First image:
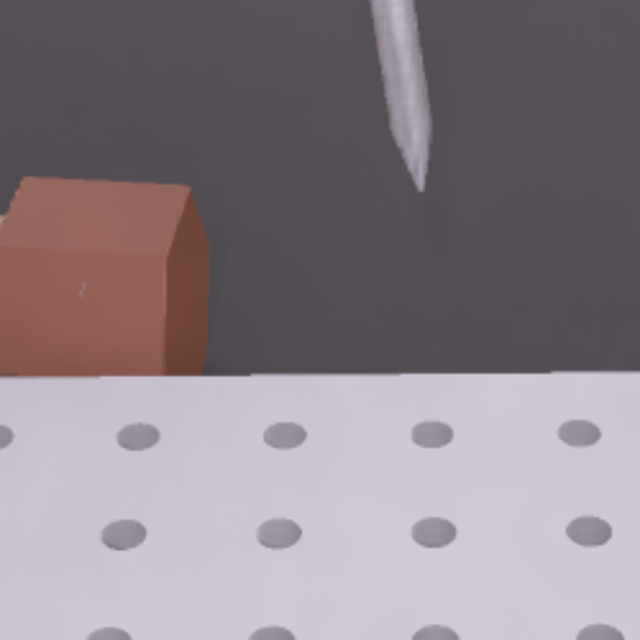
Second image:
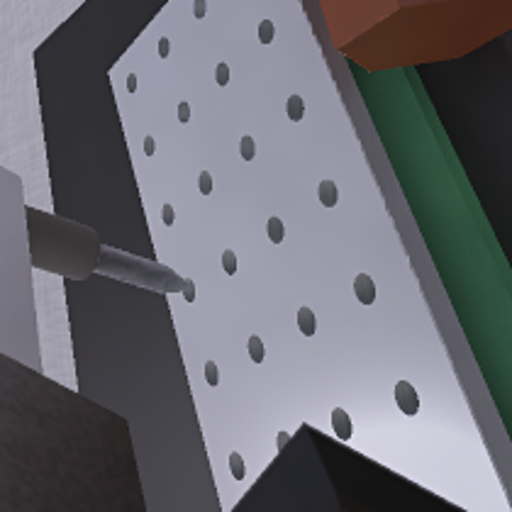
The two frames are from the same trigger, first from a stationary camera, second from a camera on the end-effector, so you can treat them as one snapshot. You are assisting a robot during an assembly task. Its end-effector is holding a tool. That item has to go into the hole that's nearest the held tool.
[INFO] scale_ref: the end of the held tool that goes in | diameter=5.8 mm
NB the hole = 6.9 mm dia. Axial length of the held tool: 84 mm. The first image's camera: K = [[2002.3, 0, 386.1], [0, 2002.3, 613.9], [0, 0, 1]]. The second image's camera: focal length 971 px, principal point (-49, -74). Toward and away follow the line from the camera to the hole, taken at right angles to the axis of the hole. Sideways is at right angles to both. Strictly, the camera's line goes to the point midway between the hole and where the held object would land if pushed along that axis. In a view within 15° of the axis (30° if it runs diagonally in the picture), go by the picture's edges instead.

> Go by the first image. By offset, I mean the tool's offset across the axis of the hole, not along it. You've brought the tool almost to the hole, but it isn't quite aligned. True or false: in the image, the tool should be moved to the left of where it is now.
False
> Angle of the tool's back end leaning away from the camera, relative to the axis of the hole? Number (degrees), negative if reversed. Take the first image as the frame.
18
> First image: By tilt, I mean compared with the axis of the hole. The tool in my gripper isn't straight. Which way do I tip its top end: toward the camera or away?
Toward the camera.
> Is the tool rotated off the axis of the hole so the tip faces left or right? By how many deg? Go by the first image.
Right, 9°
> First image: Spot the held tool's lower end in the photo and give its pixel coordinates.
(421, 190)
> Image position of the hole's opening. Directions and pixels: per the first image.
(431, 434)
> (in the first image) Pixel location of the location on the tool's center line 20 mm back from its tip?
(399, 47)
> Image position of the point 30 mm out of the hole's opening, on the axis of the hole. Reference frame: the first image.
(432, 274)
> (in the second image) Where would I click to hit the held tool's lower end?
(192, 288)
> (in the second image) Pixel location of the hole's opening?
(364, 289)
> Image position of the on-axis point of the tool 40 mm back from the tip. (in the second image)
(49, 242)
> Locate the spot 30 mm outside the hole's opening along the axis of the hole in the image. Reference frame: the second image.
(254, 292)
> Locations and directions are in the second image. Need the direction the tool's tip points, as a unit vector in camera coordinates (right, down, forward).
[0.81, 0.39, 0.43]
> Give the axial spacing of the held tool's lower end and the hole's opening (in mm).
45 mm
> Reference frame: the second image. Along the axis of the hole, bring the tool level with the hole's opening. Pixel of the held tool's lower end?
(359, 283)
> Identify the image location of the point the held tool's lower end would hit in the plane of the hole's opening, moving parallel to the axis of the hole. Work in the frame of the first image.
(422, 437)
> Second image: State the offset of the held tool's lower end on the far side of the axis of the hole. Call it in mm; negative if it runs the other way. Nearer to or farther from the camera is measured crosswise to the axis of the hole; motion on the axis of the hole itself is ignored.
1
